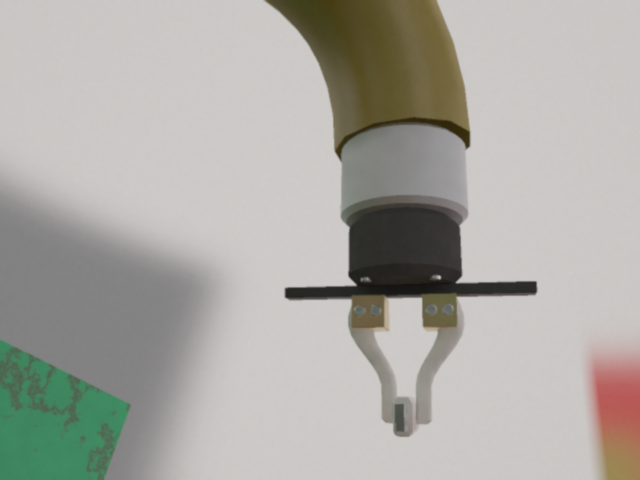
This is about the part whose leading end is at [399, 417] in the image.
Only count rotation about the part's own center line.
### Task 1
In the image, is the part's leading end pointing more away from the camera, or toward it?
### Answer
Toward
